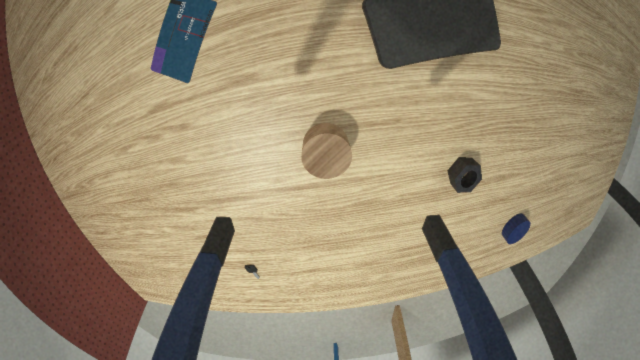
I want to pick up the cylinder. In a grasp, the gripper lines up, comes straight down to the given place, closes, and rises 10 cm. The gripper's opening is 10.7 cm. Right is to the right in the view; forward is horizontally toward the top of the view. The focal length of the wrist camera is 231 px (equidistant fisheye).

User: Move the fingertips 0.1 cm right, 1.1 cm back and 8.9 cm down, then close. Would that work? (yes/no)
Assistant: no
